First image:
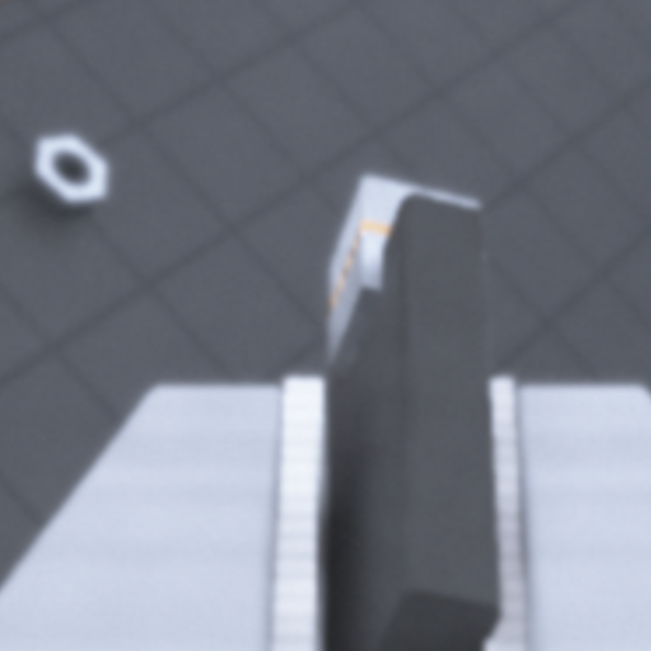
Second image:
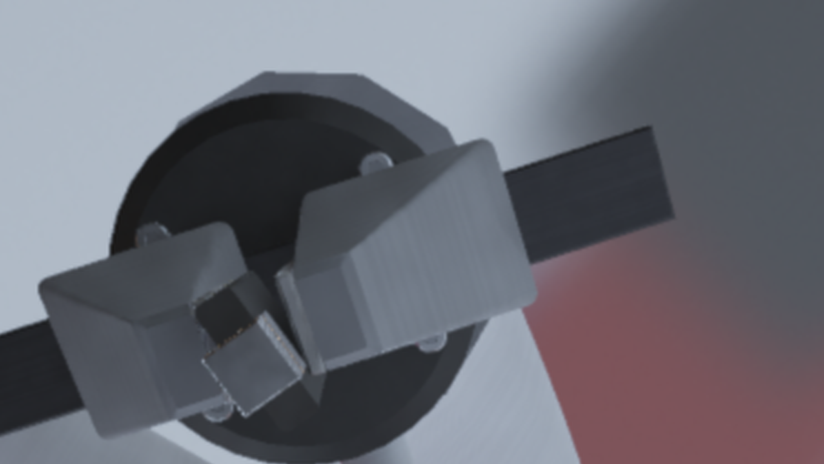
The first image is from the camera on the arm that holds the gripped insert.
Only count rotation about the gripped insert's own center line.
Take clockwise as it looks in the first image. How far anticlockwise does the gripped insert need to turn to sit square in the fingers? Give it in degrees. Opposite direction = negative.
17

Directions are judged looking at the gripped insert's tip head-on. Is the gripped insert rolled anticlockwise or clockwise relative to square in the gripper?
Anticlockwise

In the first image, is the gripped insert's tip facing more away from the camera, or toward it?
Away

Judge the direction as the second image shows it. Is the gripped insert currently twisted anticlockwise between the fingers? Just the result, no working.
Yes
